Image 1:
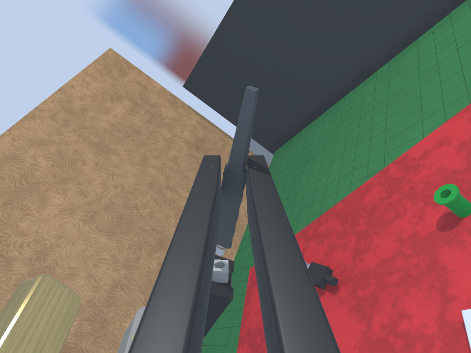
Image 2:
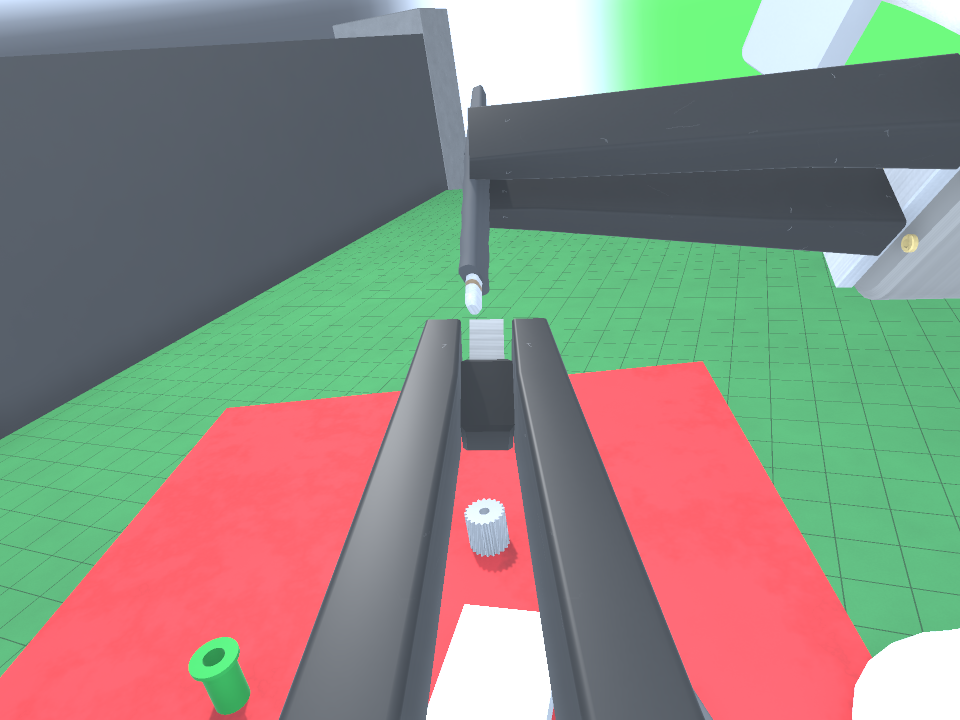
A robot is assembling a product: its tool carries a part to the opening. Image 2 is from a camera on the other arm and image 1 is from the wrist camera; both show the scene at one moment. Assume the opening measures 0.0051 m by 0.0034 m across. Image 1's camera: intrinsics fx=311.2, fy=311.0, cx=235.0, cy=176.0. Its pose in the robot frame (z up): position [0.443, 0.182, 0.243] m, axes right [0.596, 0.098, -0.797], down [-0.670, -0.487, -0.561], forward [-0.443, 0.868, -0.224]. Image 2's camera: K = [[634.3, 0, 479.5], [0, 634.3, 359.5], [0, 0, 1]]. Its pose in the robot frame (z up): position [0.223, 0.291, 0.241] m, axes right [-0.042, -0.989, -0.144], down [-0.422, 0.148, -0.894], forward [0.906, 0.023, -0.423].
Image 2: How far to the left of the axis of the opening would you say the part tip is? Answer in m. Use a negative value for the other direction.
0.0027
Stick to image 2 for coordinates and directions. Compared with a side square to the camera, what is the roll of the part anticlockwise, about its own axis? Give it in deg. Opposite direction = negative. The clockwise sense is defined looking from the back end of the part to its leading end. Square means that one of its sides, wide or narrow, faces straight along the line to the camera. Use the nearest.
-25.8
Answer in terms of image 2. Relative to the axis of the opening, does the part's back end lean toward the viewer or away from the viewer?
away
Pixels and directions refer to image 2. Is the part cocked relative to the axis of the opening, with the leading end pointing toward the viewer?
yes
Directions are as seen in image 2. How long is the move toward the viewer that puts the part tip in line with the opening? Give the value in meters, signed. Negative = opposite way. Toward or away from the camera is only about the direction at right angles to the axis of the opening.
0.0000
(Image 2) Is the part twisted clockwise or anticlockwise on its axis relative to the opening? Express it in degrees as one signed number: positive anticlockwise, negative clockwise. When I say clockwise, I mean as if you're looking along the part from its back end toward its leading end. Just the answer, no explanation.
-23.4
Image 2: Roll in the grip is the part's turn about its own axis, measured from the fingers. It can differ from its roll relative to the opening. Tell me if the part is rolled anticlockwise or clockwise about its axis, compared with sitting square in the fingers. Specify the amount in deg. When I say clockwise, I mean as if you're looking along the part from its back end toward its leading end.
25.2° clockwise
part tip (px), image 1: [219, 254]
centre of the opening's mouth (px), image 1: [219, 265]
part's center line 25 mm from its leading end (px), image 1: [226, 217]
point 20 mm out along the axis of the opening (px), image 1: [218, 236]
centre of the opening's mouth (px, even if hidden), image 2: [486, 330]
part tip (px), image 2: [473, 309]
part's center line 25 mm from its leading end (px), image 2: [475, 229]
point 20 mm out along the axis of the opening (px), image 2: [485, 251]
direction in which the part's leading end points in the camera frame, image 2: [-0.01, 0.79, -0.61]
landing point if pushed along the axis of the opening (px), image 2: [473, 330]
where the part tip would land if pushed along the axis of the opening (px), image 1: [219, 260]
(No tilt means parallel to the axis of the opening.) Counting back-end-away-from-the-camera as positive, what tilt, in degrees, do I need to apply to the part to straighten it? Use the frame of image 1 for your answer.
1.8 degrees
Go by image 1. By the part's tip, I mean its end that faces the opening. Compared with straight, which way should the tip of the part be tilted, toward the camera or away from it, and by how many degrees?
Toward the camera, 1.8°
